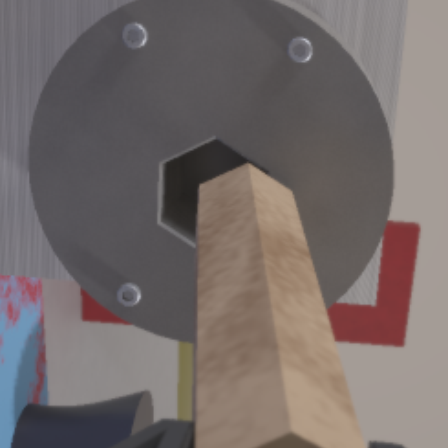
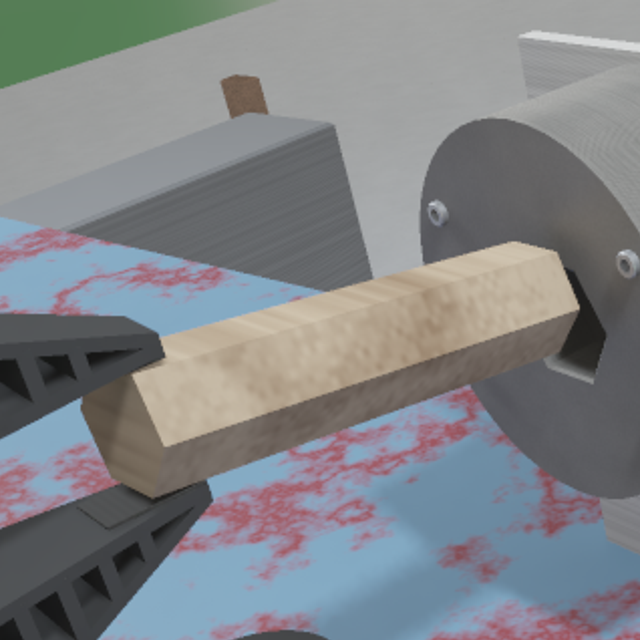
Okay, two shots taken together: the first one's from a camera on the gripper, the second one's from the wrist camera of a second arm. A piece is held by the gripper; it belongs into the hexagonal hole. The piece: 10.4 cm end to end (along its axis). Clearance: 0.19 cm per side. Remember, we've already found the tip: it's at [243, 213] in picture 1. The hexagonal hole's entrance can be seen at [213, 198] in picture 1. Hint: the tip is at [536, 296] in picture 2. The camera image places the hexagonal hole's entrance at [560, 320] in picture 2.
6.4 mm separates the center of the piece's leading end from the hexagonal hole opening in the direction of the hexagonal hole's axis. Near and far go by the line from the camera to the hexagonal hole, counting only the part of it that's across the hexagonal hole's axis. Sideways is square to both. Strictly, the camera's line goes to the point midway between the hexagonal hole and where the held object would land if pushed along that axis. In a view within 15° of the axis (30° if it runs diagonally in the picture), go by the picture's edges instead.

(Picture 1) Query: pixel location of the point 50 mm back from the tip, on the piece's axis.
[255, 312]
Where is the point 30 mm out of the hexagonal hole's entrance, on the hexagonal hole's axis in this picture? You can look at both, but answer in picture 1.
[193, 232]
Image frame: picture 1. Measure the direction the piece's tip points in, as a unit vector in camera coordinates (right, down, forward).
[-0.14, -0.37, 0.92]
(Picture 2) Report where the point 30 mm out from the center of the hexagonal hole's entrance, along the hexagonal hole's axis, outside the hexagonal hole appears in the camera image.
[458, 370]
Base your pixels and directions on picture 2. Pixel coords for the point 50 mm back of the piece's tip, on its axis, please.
[362, 351]
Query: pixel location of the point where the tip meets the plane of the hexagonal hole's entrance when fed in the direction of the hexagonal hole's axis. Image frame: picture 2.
[557, 286]
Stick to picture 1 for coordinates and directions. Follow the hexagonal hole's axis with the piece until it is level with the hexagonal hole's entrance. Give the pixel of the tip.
[246, 206]
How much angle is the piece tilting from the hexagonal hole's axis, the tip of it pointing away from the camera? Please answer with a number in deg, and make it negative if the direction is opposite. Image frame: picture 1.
-2
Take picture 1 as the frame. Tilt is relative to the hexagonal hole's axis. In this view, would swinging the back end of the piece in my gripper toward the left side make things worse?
No
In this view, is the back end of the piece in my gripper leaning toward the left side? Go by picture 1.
No
